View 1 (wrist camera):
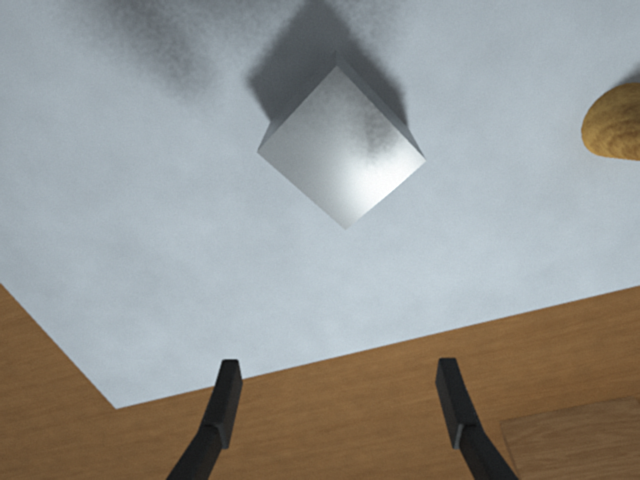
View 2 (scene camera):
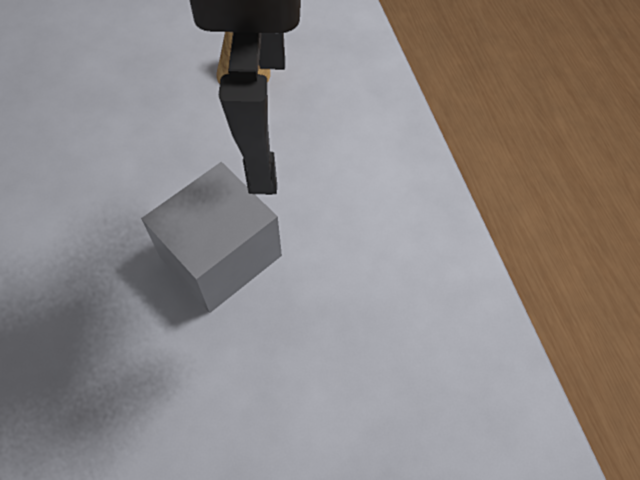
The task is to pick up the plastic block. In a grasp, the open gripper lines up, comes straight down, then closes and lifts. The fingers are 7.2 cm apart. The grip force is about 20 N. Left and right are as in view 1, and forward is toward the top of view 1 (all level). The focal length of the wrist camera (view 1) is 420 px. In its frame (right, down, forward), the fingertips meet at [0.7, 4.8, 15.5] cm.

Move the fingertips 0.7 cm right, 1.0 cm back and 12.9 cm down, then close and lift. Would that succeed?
No.
